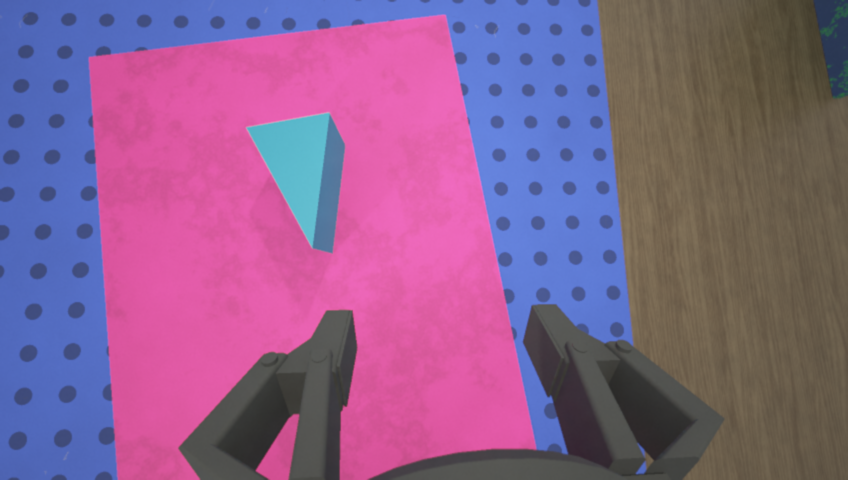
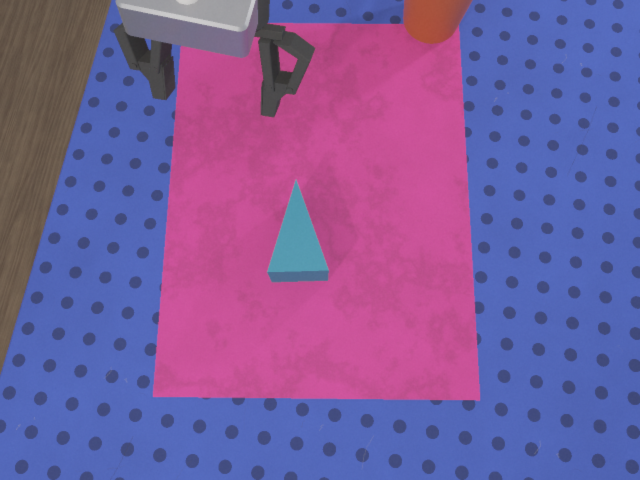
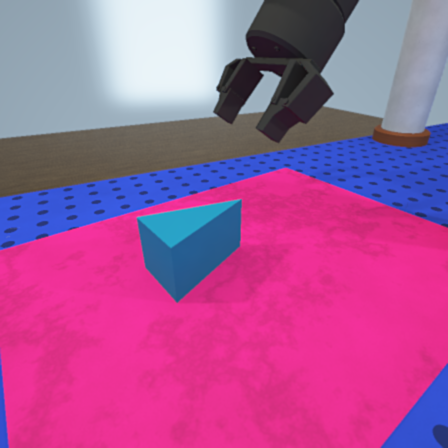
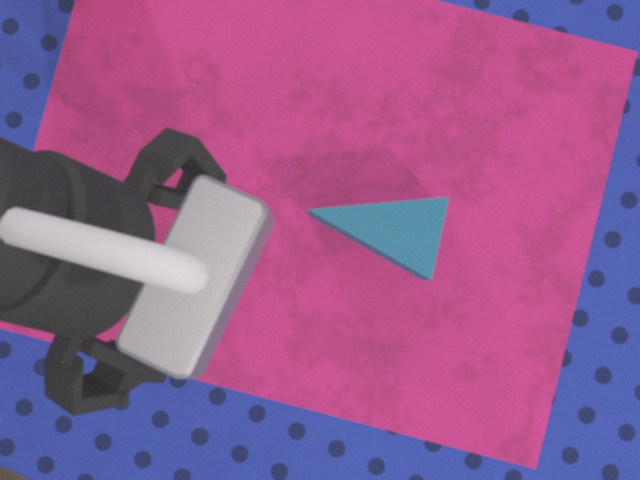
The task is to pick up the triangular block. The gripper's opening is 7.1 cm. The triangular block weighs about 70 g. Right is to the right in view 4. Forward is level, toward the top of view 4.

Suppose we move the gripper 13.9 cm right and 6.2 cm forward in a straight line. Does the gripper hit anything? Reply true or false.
false
